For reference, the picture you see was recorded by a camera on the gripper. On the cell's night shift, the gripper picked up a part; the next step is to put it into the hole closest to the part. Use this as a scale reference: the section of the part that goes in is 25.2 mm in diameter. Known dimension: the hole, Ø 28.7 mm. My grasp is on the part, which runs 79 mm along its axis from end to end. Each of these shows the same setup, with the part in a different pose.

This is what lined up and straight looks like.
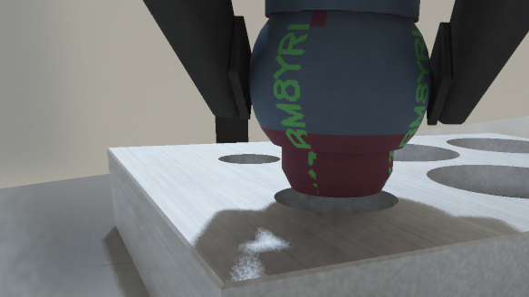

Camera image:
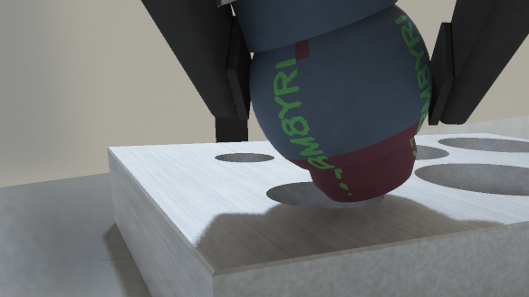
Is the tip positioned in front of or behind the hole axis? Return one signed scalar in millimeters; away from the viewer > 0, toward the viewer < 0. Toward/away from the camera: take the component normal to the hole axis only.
-2.3
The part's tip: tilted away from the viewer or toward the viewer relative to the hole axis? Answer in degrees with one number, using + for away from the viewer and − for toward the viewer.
11
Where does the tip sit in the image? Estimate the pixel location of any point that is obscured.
(369, 180)
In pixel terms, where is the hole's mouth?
(325, 193)
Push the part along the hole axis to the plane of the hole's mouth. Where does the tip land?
(368, 197)

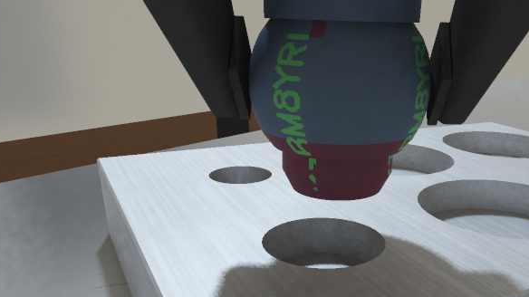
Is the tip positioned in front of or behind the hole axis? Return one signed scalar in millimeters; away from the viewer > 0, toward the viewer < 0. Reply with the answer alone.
5.9
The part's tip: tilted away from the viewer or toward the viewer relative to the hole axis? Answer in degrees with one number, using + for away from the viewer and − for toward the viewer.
0
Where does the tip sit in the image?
(336, 185)
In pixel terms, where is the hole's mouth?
(323, 240)
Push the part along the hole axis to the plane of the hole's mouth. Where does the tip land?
(335, 230)

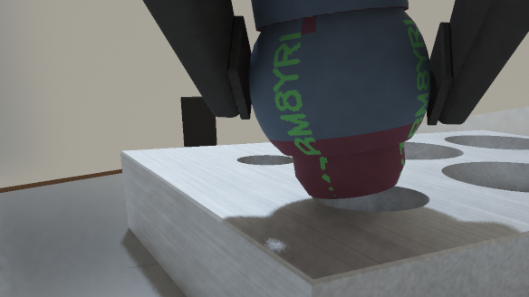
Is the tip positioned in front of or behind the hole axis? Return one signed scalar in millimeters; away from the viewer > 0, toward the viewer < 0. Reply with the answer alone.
-6.2
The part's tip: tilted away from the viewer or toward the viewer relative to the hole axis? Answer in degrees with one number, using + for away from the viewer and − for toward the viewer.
1
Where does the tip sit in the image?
(352, 186)
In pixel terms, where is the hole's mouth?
(370, 196)
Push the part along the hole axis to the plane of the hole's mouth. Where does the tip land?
(351, 201)

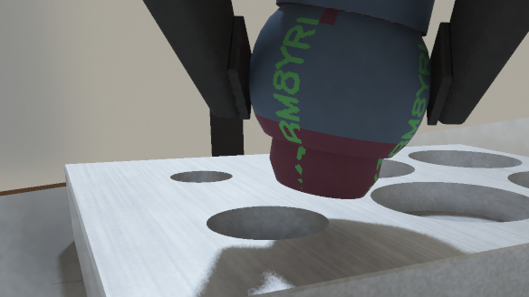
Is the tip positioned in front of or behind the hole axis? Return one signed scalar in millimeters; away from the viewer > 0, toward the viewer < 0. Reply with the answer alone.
-1.2
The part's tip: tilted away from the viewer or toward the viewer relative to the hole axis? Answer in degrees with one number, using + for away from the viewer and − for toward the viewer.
1
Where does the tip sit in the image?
(320, 185)
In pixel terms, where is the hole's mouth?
(268, 221)
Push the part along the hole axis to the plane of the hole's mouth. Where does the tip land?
(320, 222)

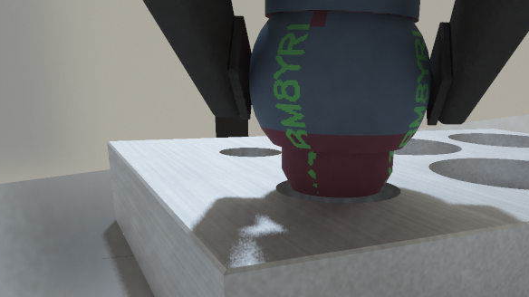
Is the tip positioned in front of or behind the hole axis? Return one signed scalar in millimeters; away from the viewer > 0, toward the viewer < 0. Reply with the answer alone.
0.2
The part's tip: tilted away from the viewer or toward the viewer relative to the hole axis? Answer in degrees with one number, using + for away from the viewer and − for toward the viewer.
0
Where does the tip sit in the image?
(336, 187)
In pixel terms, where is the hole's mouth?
(338, 188)
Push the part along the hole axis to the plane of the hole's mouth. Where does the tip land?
(336, 187)

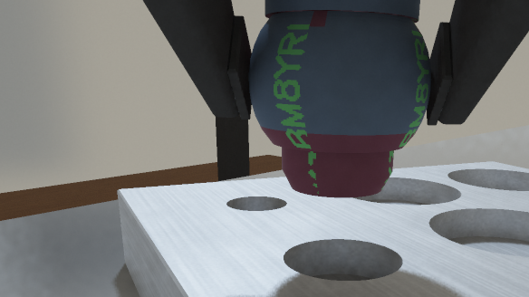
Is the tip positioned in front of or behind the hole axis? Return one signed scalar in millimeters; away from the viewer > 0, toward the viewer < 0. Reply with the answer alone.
0.1
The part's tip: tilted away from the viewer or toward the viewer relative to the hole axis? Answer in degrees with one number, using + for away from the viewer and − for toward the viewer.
0
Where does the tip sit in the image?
(336, 187)
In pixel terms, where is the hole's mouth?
(343, 257)
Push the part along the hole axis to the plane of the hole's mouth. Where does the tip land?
(334, 257)

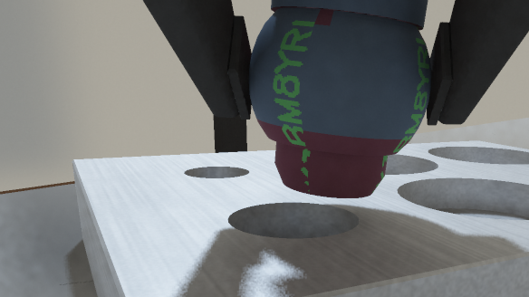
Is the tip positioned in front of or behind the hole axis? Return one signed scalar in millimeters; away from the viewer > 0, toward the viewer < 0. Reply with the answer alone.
7.0
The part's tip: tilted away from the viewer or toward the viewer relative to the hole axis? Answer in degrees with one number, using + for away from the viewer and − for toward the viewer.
0
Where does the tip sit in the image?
(327, 186)
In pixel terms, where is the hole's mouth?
(294, 218)
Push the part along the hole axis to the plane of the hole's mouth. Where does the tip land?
(327, 210)
